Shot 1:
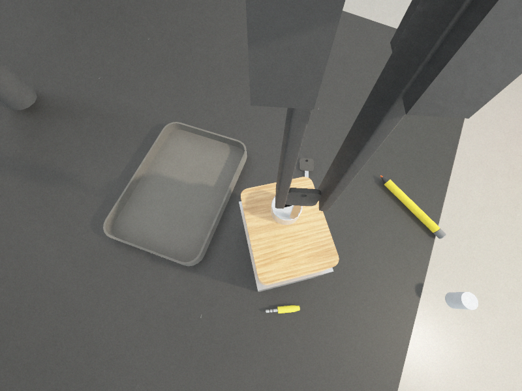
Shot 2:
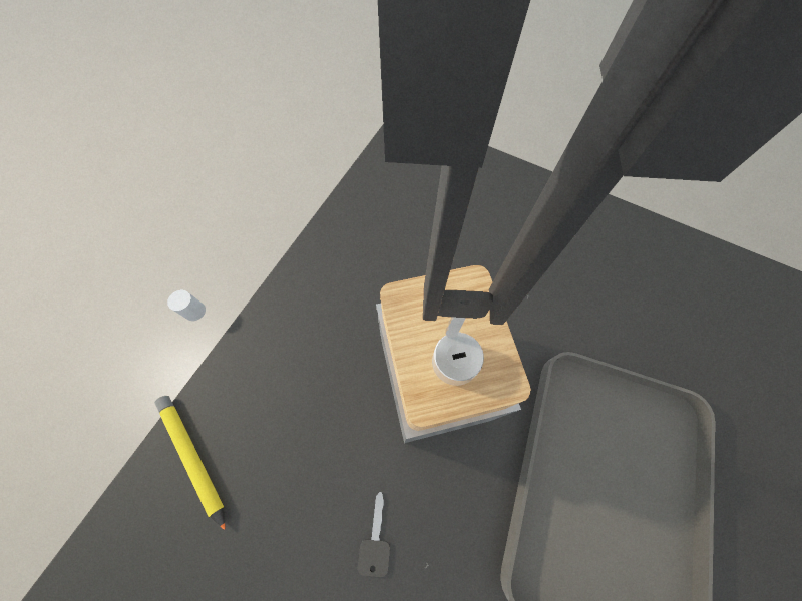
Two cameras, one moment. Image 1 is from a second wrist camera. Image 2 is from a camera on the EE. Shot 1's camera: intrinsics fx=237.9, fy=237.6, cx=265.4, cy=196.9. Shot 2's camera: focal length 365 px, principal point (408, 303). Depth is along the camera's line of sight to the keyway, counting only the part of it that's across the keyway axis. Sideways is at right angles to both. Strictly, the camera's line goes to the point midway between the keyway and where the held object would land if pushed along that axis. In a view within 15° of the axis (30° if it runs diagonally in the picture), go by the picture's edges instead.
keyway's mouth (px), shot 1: (287, 205)
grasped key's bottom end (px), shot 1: (292, 217)
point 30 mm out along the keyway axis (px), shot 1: (291, 189)
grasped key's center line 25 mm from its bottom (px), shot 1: (297, 206)
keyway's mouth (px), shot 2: (459, 355)
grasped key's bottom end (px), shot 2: (450, 335)
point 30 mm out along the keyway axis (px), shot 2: (470, 337)
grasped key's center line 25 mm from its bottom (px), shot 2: (457, 318)
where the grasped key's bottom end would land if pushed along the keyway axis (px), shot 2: (449, 335)
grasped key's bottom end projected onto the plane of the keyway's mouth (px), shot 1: (292, 217)

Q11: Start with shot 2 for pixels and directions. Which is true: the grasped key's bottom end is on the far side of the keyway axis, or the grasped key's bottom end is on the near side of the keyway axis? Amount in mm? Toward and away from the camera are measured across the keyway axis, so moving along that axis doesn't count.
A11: far side, 7 mm

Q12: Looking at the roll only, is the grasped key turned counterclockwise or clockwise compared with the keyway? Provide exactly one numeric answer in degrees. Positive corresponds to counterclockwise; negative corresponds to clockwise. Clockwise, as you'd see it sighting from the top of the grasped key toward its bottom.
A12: -17

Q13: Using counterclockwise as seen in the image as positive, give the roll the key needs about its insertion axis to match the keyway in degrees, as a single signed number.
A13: 17
